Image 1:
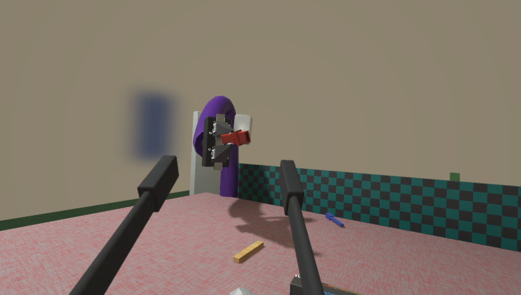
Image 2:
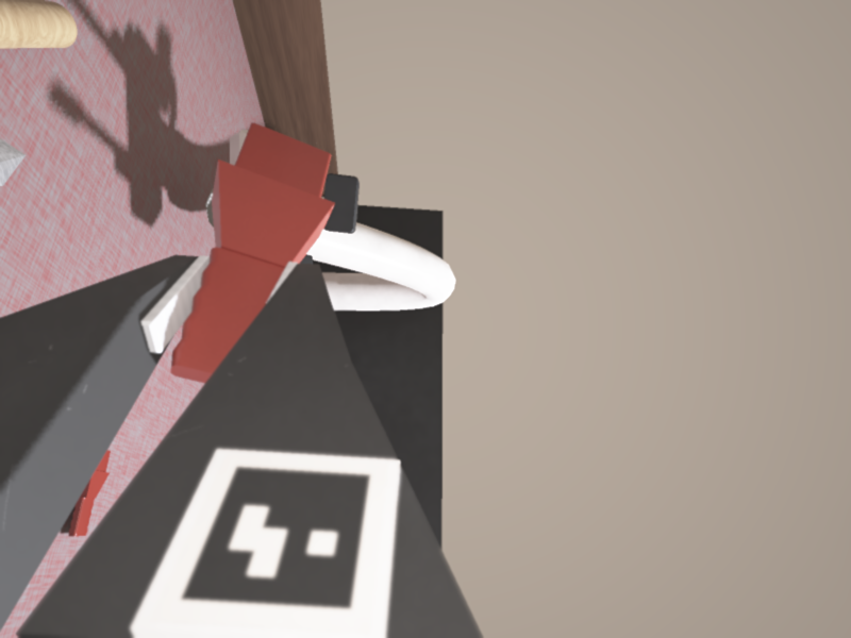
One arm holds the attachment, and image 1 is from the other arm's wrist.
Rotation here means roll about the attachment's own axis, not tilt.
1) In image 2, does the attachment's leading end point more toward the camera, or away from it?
Away
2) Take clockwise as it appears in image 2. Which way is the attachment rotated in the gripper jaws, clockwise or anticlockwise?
Clockwise
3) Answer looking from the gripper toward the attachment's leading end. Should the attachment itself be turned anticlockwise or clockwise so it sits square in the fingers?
Anticlockwise
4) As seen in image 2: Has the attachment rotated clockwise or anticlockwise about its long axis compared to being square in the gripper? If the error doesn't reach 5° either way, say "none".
Clockwise
